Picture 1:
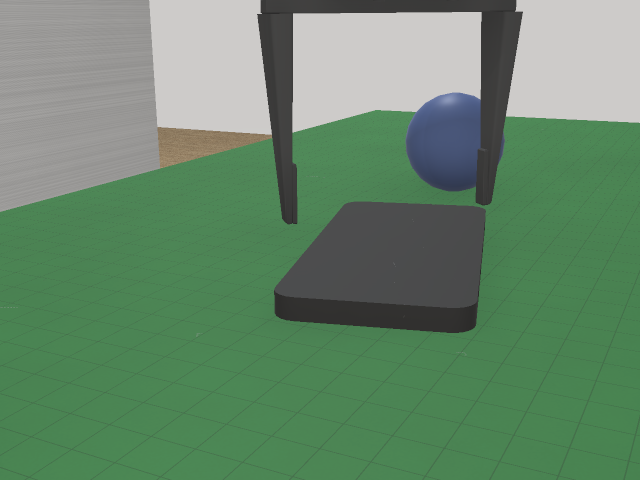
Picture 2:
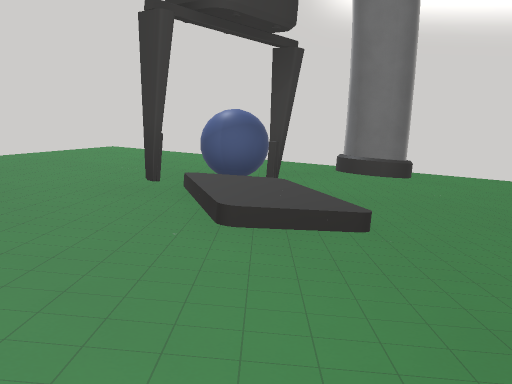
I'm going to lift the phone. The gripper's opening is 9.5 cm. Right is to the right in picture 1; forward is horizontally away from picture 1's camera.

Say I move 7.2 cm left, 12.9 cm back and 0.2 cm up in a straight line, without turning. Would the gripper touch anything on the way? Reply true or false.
true
